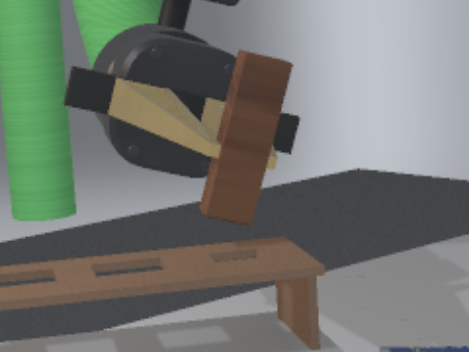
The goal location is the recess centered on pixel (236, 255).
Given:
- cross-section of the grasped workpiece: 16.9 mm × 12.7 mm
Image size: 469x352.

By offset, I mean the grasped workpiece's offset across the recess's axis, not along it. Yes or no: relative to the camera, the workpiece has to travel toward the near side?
Yes

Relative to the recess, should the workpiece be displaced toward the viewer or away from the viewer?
Toward the viewer

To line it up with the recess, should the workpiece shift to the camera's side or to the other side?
the camera's side

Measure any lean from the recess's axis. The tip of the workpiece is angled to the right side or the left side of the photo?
It is angled to the left side.

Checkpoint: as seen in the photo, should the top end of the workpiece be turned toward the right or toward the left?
left

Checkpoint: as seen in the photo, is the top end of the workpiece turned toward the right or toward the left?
right

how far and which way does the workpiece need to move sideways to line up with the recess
3.4 mm right
